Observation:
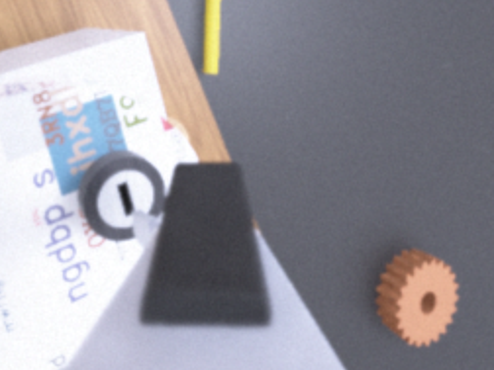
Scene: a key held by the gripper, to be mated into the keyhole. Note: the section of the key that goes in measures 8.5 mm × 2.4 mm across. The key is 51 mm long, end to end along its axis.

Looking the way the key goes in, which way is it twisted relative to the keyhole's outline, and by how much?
Clockwise, 16°

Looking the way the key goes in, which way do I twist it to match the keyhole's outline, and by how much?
Counterclockwise, 16°

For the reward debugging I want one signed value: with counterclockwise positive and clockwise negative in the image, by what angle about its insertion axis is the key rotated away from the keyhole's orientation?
-16°
